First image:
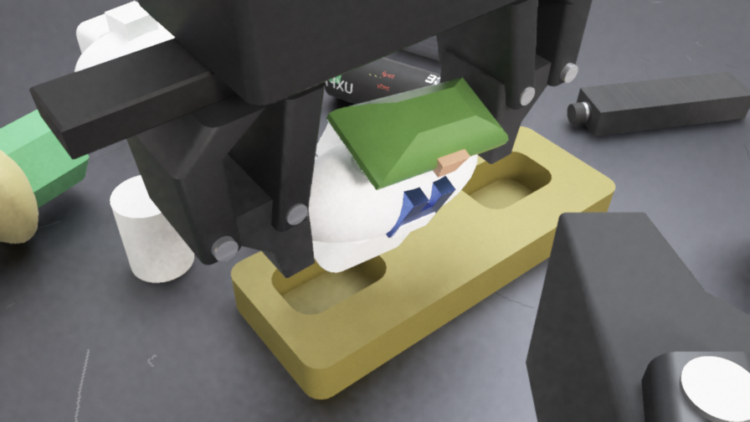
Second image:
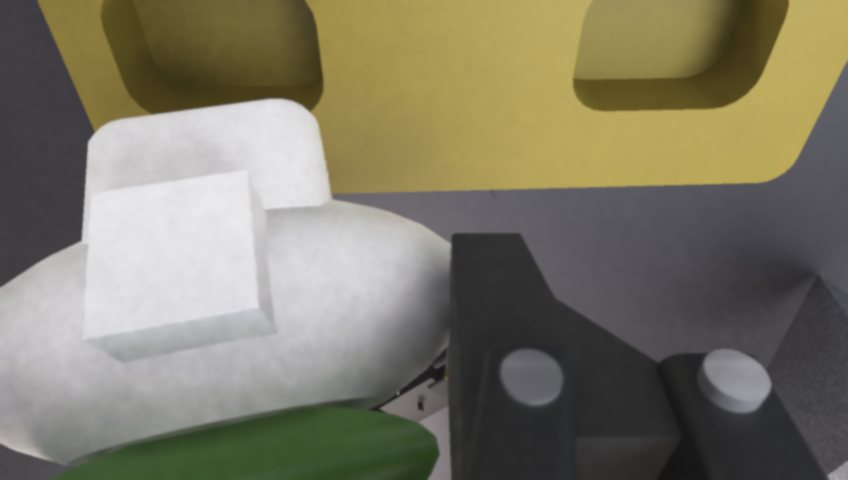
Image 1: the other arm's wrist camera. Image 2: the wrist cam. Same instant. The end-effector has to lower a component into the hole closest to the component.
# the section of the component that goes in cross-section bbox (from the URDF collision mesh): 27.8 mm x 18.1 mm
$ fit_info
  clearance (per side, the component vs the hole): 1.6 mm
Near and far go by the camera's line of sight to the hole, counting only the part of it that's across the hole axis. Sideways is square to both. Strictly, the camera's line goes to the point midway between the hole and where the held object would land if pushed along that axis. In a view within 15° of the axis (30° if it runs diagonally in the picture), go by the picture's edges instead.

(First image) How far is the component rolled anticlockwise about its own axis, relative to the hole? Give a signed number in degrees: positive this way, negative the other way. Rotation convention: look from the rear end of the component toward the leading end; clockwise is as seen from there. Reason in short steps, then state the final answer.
Across its leading end, its midline runs from [332, 207] to [367, 259]
Matched to the hole, that would run from [332, 207] to [366, 260]
So it's rolled about 0°
Answer: 0
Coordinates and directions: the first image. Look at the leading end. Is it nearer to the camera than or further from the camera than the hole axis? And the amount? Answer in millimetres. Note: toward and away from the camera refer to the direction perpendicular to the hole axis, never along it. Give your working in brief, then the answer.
The first image: leading end at [349, 233], hole at [329, 272]
The second image: leading end at [217, 151], hole at [217, 56]
Let g be the gap along the axis, d the offset away from the first image's camera, and s the offset to the right in the first image
s ≈ 5.7 mm
In the first image it looks 10.1 mm out along the axis: 0.68 g + 0.73 d - 0.02 s = 10.1
In the second image it looks 10.7 mm out along the axis: 0.46 g - 0.88 d - 0.08 s = 10.7
Solving: g = 18.3 mm, d = -3.1 mm
Answer: Nearer, 3.1 mm
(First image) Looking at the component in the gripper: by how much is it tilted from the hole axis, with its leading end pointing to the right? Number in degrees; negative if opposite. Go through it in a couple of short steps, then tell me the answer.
Leading end at [349, 233]
50 mm back along its center line: [436, 109]
If it were straight, that would be at [348, 64]
The difference has a component of 85.4 px to the right
At about 4.72 px/mm, that's 85.4 / 4.72 = 18.1 mm
Its rear end leans asin(18.1 / 50) = 21° that way, so its leading end points to the left
Answer: -21
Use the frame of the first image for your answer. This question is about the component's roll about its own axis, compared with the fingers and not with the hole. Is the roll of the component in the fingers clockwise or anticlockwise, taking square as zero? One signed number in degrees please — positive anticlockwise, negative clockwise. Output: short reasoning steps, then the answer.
Across its leading end, its midline runs from [332, 207] to [367, 259]
Square in the fingers, that would run from [331, 208] to [368, 259]
So it's rolled about 2° clockwise
Answer: -2
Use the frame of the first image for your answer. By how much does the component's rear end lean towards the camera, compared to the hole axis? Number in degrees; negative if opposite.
13
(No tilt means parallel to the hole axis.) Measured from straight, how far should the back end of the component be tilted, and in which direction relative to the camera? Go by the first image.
13°, away from the camera
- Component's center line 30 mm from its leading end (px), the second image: [230, 369]
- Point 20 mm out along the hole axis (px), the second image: [178, 119]
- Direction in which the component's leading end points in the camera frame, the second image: [-0.21, -0.88, 0.44]
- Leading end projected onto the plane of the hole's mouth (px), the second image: [244, 91]
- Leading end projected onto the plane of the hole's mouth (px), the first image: [350, 280]
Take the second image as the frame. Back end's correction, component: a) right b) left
b
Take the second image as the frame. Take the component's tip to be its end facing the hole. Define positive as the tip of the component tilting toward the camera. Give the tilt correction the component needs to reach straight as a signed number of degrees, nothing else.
-13
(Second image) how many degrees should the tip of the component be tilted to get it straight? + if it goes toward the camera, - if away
-13°
